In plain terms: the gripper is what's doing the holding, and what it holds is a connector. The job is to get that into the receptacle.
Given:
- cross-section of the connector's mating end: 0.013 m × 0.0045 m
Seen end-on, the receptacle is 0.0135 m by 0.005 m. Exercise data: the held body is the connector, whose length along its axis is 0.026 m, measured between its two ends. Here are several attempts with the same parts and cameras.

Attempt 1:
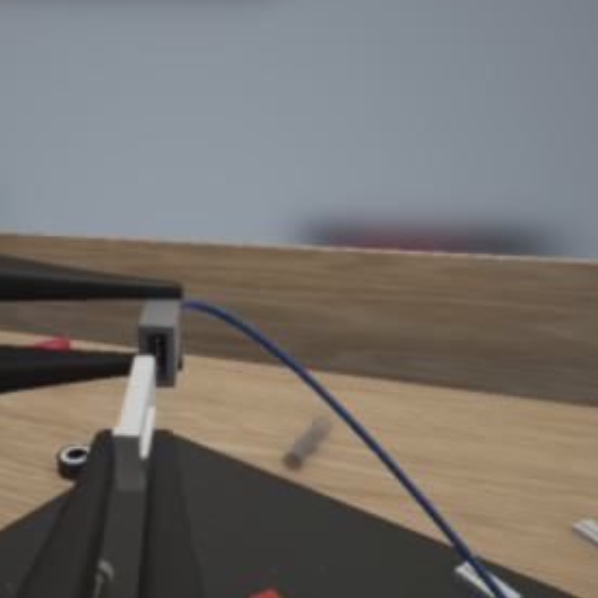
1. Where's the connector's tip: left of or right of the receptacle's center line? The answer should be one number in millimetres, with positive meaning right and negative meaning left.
-1.6
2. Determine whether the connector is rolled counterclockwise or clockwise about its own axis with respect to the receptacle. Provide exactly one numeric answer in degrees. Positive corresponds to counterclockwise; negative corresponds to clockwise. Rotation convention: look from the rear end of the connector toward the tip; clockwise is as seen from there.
0
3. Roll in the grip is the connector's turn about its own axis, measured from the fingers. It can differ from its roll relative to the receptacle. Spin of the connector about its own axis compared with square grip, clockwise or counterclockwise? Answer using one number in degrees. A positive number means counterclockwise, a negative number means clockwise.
1
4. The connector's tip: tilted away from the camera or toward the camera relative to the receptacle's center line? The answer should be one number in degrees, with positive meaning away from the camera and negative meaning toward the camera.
-8
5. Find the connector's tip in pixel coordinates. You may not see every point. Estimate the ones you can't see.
(145, 378)
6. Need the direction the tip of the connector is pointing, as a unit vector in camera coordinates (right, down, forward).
[0.07, -0.45, 0.89]
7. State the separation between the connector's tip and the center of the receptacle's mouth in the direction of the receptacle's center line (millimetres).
11.4 mm

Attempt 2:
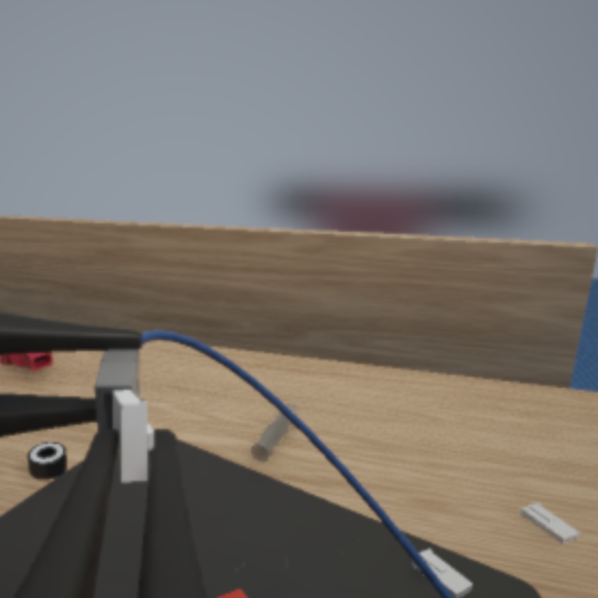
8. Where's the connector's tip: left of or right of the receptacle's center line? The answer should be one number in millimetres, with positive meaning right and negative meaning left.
1.8
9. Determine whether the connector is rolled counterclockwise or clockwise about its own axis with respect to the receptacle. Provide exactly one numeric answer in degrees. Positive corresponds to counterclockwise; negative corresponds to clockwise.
-3
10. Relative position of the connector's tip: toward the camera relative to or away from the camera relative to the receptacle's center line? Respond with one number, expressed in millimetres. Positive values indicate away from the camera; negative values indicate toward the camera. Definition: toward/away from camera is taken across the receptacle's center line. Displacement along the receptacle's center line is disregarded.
-4.9
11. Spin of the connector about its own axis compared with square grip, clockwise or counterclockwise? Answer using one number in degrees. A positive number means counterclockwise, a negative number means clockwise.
0
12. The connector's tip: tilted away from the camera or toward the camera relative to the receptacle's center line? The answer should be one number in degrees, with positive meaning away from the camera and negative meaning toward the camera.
29
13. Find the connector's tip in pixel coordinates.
(121, 418)
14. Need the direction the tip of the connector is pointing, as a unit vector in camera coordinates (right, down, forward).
[-0.20, 0.08, 0.98]
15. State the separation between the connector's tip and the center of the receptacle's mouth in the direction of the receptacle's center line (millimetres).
6.9 mm

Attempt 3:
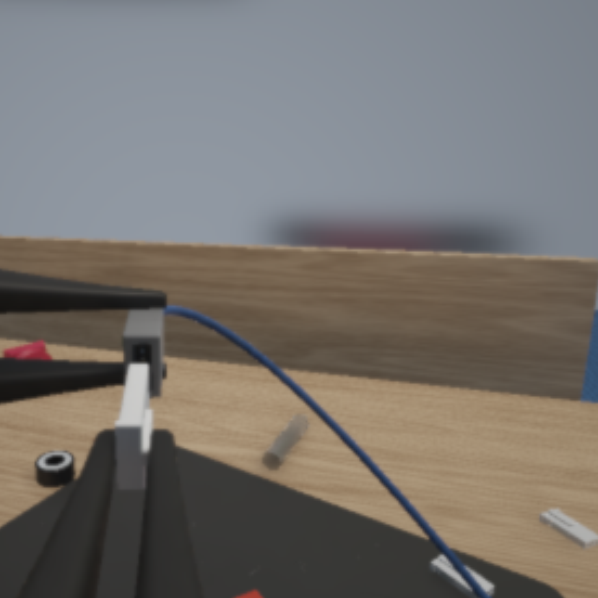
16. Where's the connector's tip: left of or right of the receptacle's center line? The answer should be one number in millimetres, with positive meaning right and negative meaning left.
0.0
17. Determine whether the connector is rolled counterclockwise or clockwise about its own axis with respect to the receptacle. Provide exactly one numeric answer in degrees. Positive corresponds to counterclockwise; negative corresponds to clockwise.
0
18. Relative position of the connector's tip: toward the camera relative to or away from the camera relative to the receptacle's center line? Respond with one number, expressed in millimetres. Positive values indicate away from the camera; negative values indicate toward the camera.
0.0
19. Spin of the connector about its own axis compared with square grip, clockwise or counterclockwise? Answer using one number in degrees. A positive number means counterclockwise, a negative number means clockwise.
0
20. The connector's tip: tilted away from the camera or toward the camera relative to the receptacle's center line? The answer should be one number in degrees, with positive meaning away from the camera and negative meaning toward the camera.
0
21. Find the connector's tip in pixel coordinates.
(139, 387)
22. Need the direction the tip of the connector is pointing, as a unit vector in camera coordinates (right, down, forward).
[0.00, -0.32, 0.95]
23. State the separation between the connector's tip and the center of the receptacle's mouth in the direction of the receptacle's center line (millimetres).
9.8 mm

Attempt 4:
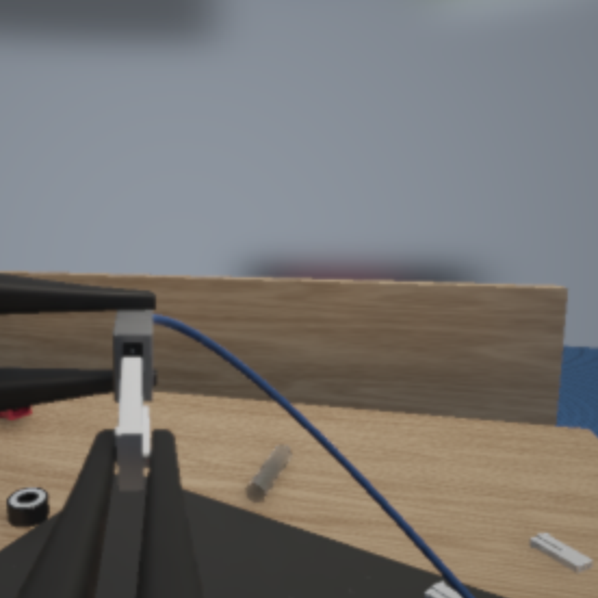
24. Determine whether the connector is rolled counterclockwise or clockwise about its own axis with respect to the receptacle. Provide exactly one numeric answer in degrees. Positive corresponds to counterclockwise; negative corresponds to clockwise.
1
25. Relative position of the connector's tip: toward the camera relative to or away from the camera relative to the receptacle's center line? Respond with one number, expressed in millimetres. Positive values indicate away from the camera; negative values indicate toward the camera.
1.8
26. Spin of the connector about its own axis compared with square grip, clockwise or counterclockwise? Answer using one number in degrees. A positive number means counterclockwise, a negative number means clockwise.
-1
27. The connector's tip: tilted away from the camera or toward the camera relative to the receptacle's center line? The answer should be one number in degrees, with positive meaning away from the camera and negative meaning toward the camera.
-11
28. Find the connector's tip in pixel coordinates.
(132, 380)
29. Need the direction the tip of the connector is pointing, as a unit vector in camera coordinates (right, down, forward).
[-0.07, -0.43, 0.90]
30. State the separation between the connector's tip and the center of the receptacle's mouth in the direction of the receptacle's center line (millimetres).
2.4 mm

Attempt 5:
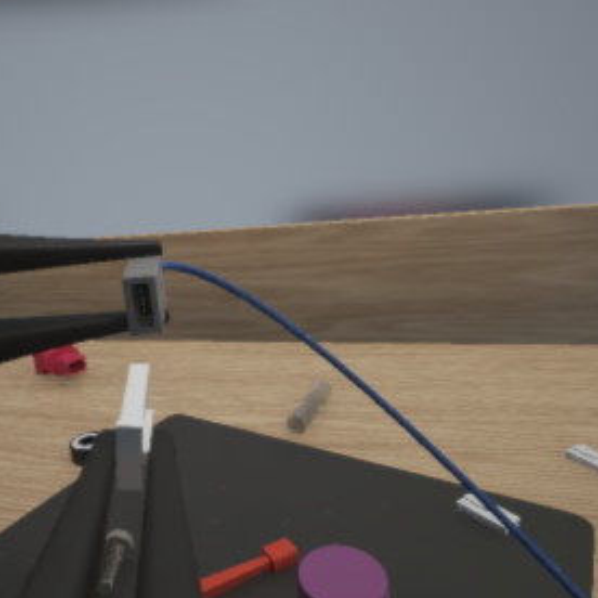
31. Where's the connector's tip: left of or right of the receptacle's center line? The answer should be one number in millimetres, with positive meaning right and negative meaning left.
3.0
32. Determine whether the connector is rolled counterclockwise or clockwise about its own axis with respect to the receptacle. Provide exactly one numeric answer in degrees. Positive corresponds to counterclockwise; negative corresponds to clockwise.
-8
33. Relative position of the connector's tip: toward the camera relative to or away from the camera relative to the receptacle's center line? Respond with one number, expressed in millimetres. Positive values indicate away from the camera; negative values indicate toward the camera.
9.5
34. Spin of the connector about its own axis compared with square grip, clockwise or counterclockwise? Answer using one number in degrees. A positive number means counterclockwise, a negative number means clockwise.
-2
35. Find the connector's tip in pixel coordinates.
(139, 387)
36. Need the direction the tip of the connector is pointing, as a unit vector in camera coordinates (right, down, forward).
[0.00, -0.32, 0.95]
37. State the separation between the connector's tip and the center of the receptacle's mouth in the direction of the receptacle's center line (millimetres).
27.5 mm

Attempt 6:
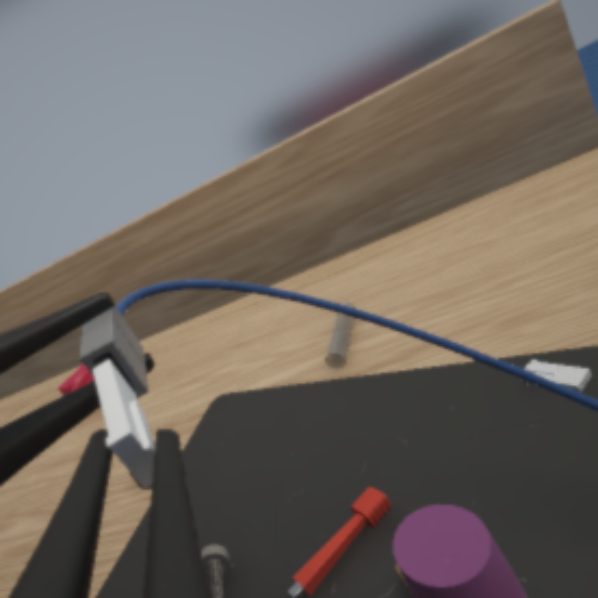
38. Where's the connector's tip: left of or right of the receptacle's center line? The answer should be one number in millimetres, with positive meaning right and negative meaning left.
-0.1
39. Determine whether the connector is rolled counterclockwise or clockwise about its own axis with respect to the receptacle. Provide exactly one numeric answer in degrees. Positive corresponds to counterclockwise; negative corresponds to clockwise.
-1
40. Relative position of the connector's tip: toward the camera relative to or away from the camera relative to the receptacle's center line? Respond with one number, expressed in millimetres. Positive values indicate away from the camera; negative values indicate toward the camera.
-1.8
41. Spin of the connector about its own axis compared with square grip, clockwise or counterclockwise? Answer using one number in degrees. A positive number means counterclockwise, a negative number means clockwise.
27
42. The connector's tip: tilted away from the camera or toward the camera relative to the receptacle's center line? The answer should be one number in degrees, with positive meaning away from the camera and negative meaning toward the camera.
-3
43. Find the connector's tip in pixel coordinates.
(114, 382)
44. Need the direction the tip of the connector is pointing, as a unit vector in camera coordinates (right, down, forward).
[-0.28, -0.41, 0.87]
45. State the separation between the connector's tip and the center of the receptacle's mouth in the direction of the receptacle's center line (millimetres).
5.7 mm

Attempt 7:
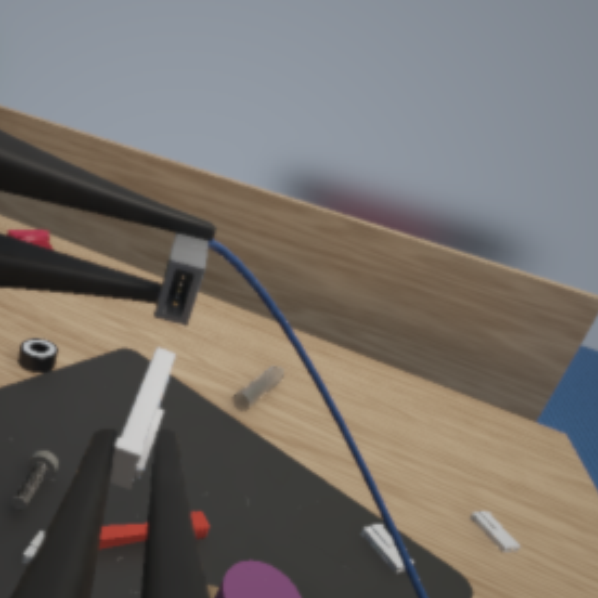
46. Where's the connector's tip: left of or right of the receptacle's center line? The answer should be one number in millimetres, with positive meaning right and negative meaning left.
-0.4
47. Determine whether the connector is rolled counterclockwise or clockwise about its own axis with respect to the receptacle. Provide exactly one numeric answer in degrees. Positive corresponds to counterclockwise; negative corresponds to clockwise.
0
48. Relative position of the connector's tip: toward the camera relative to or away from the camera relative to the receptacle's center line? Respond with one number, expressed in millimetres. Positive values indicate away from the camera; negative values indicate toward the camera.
8.6
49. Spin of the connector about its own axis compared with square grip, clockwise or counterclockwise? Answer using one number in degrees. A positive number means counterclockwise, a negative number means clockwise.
-11
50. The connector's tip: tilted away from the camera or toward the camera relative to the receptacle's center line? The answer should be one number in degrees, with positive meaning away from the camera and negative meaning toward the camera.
-16
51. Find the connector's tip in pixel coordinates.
(161, 367)
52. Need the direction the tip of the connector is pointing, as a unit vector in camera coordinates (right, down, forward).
[0.26, -0.63, 0.74]
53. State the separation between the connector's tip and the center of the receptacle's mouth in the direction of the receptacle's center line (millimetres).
20.5 mm

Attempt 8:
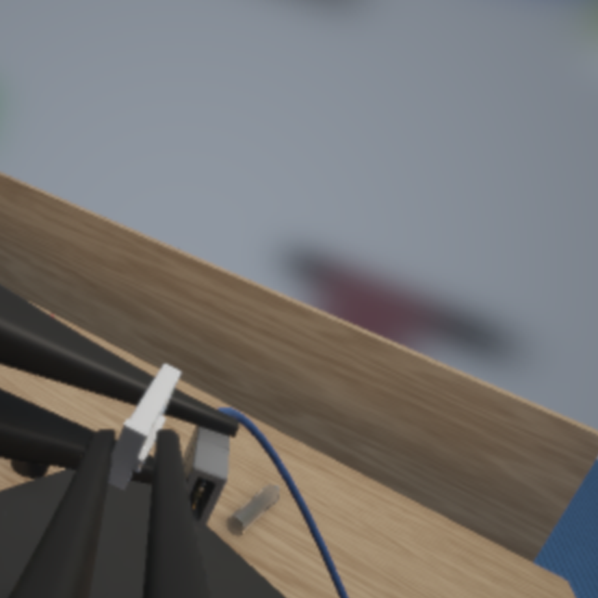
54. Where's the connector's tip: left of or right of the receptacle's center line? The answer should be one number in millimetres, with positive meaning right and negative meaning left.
-13.4
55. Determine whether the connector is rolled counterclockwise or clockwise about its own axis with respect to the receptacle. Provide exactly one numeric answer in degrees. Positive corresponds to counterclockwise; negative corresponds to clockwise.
-2
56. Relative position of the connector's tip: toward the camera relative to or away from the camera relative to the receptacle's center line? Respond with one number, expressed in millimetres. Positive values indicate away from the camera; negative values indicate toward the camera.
-30.3
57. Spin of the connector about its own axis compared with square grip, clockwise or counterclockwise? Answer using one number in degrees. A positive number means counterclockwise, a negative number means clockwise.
-21
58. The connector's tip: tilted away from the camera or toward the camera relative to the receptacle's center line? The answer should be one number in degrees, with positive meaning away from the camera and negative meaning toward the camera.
-2
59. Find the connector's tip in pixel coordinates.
(163, 388)
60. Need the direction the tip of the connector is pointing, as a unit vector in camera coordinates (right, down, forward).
[0.26, -0.32, 0.91]
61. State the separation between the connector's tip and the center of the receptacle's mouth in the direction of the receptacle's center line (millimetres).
0.8 mm
